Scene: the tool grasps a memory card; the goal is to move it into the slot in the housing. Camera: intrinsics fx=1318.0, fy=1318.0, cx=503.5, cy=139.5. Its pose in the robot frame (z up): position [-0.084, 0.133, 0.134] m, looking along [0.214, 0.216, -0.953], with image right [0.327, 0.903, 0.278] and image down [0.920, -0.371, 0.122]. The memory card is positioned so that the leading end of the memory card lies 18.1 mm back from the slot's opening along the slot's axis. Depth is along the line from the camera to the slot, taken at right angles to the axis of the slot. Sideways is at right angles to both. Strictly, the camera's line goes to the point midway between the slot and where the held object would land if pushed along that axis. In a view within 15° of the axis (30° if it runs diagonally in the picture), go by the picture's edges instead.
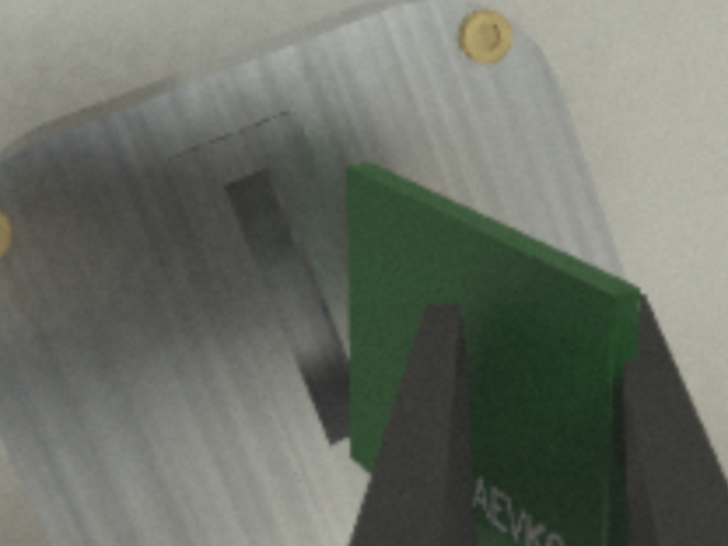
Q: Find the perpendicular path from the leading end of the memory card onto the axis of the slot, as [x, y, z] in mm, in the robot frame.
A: [3.1, -3.5, 0.0]
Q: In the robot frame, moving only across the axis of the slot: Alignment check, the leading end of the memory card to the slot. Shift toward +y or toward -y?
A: -y
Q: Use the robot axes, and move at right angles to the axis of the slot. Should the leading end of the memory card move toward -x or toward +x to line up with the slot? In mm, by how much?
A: 3 mm +x
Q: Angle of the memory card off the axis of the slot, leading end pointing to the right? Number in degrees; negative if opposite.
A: -13
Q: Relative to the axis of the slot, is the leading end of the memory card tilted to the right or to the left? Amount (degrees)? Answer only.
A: 13° left
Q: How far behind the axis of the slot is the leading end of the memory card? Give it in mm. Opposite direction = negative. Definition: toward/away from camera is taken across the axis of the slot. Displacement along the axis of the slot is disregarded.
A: -2
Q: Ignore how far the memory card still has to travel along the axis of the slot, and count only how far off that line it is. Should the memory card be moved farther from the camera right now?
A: Yes
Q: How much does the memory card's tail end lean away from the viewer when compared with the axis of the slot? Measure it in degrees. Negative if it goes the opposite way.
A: 15
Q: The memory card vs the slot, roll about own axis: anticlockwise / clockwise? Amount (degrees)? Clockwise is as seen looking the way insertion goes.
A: 18° clockwise
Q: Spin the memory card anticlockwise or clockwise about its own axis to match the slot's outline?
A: Anticlockwise
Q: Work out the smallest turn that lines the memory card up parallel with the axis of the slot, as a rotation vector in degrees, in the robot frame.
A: [15, -12, 0]
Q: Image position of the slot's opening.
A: (301, 308)
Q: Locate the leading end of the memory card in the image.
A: (359, 312)
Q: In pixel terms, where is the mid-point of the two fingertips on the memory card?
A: (540, 400)
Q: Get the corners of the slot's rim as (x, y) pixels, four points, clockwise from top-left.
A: (223, 185), (271, 166), (375, 425), (330, 446)
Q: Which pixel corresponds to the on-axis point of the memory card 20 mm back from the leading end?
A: (504, 409)
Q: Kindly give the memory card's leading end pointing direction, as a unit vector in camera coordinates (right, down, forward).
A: [-0.56, -0.21, 0.80]
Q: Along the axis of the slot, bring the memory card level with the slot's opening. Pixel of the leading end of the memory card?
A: (324, 263)
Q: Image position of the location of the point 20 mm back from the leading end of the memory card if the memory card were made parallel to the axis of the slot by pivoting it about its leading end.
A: (414, 391)
